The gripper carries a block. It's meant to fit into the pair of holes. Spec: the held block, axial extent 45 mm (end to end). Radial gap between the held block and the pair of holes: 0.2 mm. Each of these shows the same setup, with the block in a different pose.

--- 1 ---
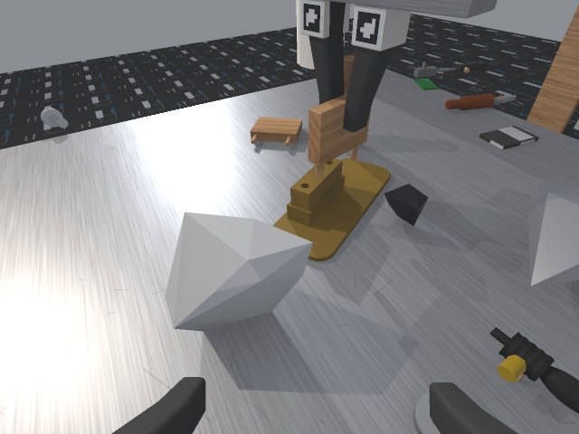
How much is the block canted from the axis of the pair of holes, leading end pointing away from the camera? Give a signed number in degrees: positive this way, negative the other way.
0

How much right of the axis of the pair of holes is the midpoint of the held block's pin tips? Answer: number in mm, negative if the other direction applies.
+13

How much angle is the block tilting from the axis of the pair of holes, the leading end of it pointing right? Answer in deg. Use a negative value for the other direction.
0

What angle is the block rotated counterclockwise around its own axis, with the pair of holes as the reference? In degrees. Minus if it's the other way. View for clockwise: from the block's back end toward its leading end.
-15

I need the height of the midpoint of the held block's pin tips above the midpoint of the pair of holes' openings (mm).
3

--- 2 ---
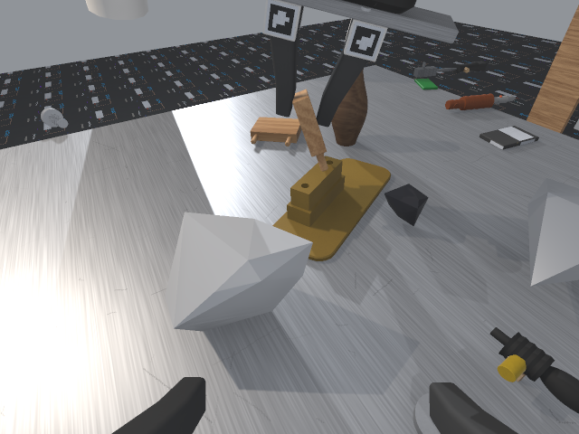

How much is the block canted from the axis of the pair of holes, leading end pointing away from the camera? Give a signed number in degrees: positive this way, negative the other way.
-13

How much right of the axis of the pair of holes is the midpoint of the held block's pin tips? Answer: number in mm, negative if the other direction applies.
+3

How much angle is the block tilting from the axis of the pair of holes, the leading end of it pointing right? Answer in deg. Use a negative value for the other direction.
+20

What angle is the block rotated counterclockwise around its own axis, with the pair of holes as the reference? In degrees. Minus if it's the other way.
+35

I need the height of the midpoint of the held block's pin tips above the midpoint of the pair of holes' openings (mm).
5
